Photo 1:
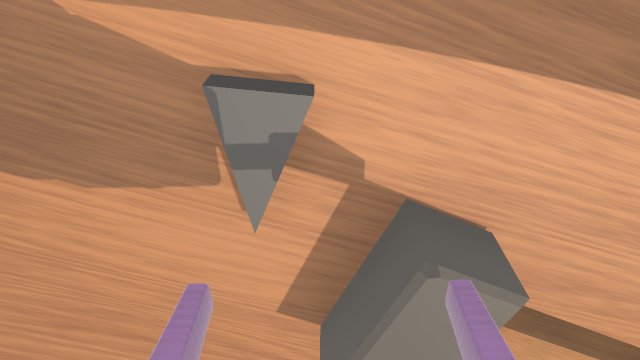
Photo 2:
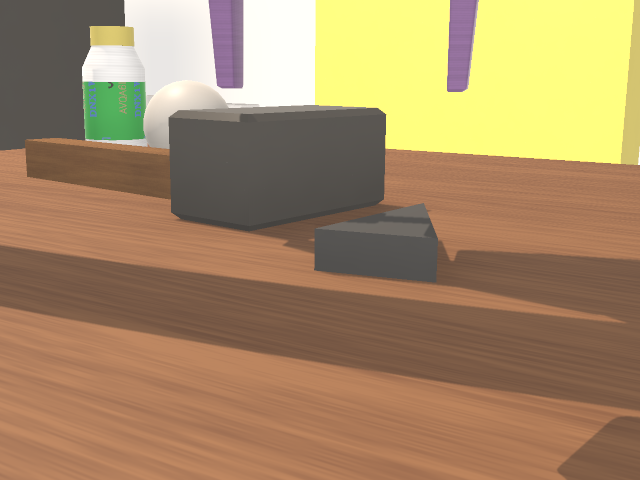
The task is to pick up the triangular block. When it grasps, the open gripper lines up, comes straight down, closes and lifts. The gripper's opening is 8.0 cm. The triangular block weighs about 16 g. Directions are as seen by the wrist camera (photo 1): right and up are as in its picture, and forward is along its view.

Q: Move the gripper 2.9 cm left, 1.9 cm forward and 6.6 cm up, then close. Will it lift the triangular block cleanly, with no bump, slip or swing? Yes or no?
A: Yes

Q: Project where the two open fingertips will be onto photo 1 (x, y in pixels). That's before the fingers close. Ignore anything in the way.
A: (148, 111) and (355, 106)

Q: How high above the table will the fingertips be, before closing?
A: 0.6 cm
